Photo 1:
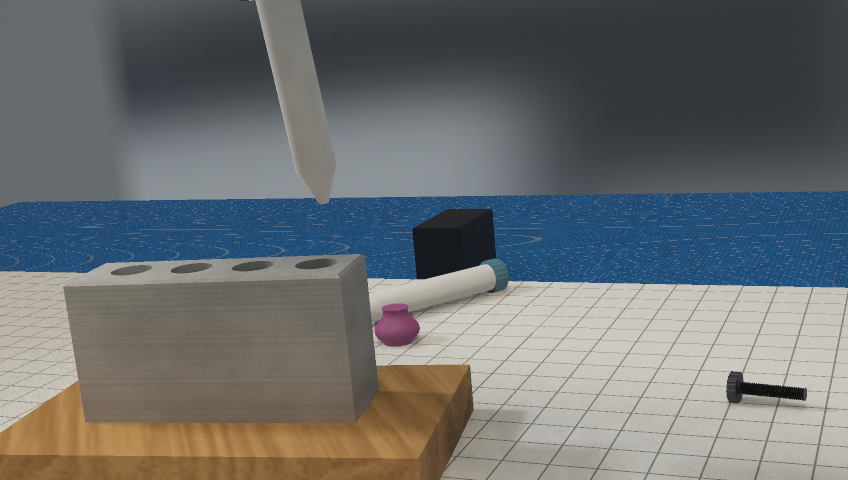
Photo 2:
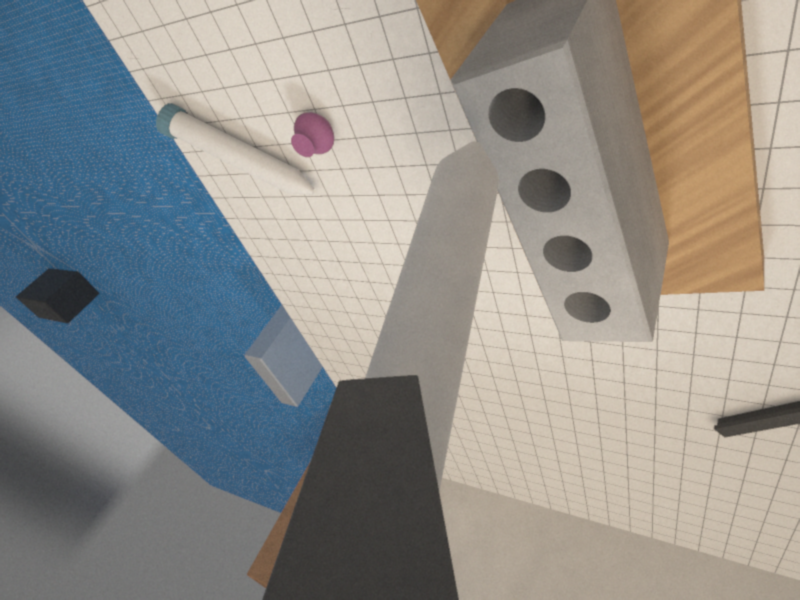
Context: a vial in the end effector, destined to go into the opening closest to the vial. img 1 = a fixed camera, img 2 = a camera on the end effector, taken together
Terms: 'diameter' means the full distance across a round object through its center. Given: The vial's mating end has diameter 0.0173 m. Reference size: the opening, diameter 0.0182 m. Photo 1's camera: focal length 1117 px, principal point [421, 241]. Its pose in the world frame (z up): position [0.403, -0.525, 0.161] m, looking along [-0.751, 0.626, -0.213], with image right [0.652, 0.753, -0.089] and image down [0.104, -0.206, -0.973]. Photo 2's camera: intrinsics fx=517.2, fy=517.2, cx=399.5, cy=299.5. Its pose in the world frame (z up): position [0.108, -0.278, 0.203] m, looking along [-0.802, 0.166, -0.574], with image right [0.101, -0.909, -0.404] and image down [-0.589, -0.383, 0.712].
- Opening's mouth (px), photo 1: [316, 263]
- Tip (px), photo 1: [324, 202]
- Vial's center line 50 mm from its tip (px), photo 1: [298, 88]
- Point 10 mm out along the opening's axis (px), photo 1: [313, 241]
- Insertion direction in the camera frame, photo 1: [0.09, 0.97, 0.21]
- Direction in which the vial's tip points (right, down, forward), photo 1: [0.18, 0.92, 0.36]
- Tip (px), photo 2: [474, 148]
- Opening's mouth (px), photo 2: [516, 116]
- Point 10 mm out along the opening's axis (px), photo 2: [507, 132]
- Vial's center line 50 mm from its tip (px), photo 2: [442, 271]
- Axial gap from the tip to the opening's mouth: 25.9 mm
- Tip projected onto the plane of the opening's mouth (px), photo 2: [501, 102]
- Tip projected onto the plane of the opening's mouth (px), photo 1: [330, 261]

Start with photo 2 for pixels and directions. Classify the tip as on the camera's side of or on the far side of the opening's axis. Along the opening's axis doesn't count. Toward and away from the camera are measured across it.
Camera's side

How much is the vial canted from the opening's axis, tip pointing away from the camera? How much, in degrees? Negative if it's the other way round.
5

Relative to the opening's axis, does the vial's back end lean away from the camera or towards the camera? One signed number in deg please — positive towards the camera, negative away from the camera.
5

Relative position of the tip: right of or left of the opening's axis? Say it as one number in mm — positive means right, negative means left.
-6.1

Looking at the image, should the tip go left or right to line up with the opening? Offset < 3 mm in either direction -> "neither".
Right

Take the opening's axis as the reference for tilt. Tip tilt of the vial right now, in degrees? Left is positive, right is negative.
+9°

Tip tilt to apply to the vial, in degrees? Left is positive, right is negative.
-9°

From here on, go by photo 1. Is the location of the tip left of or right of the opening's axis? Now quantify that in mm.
Right, 6.2 mm

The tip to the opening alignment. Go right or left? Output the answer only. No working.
Left

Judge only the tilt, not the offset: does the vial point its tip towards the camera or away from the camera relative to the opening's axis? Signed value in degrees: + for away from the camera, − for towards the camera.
8

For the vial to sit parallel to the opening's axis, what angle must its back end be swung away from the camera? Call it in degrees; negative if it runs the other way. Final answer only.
8
